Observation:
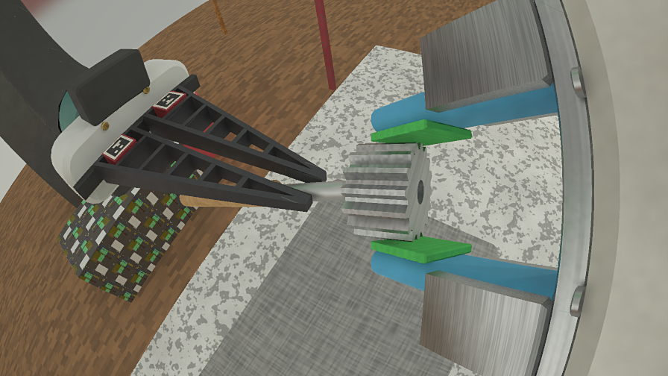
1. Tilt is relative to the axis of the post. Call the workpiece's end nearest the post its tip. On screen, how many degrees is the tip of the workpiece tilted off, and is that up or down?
4°, up

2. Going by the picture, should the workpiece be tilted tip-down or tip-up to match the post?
tip-down

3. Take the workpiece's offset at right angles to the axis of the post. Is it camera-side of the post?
Yes.

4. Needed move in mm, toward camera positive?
-4.5 mm
